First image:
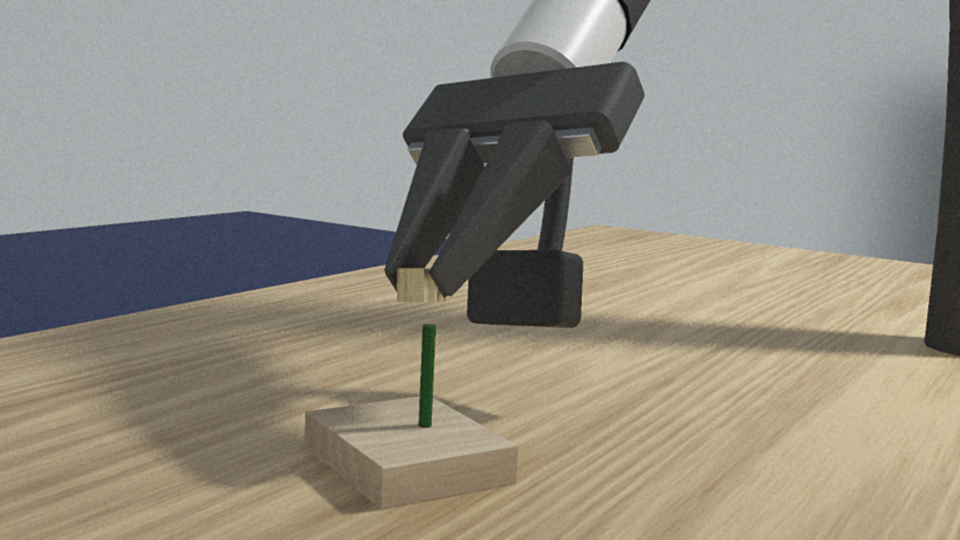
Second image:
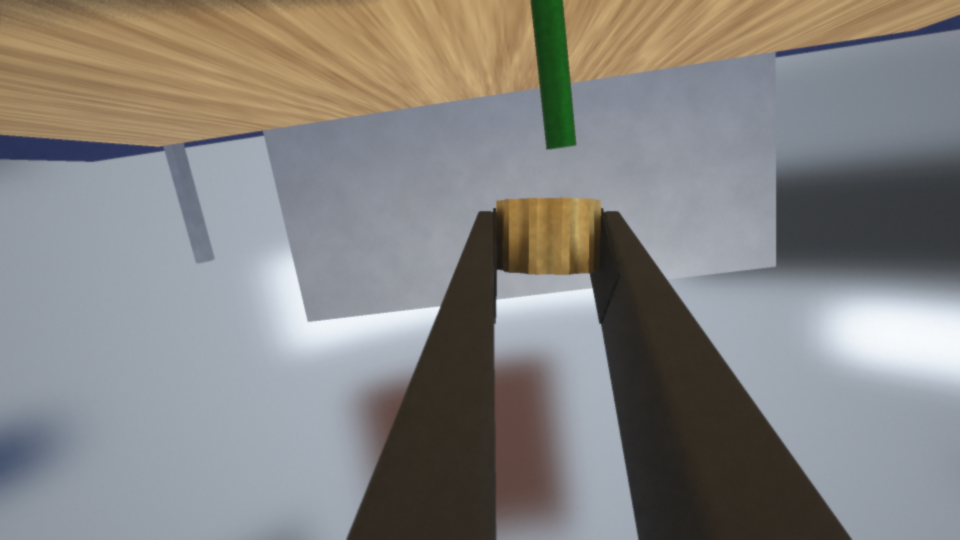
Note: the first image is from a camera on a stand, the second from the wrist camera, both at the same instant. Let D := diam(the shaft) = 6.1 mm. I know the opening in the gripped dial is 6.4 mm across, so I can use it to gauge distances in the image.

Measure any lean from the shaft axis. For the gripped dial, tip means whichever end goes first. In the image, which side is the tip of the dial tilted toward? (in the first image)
Right
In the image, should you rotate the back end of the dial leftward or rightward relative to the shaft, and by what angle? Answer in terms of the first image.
Rightward, 2°
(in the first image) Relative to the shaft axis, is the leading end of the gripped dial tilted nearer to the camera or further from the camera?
Nearer
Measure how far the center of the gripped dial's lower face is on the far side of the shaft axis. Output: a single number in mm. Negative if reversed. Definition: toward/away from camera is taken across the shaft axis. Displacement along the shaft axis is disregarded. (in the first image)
1.3
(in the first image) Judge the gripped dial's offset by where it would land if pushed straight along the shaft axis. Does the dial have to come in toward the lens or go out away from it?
in
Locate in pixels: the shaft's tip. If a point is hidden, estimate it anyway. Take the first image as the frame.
[429, 325]
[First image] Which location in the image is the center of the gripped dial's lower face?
[421, 301]
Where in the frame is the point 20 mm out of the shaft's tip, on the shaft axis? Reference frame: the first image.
[431, 281]
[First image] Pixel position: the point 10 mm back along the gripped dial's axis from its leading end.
[421, 278]
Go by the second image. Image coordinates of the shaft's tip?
[561, 147]
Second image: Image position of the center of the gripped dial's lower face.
[547, 200]
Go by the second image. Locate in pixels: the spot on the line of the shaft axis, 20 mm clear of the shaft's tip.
[571, 243]
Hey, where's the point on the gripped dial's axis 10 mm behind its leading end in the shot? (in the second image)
[547, 248]
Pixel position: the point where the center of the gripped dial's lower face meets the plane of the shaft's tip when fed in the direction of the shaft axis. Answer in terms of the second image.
[542, 150]
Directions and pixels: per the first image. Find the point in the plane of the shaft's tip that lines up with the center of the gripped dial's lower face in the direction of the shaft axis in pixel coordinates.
[420, 324]
